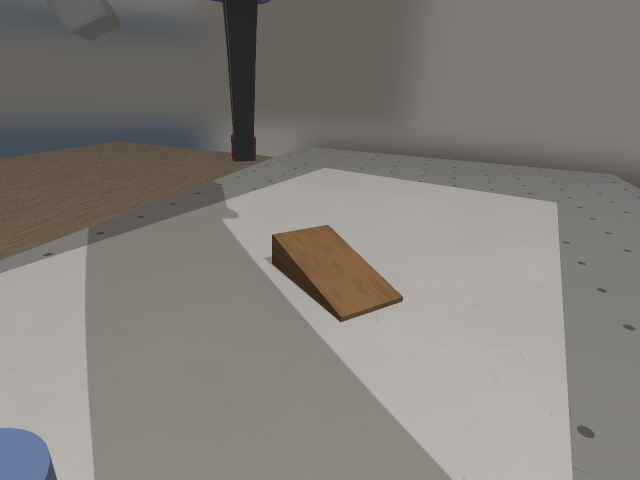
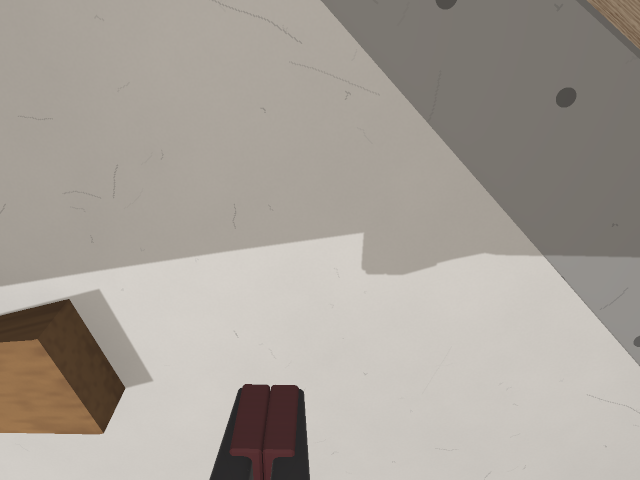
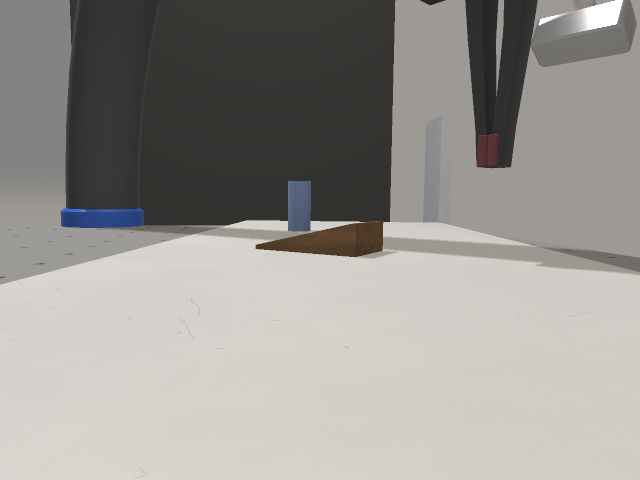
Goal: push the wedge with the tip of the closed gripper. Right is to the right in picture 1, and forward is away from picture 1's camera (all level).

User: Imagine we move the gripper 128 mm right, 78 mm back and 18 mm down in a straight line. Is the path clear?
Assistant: Yes.
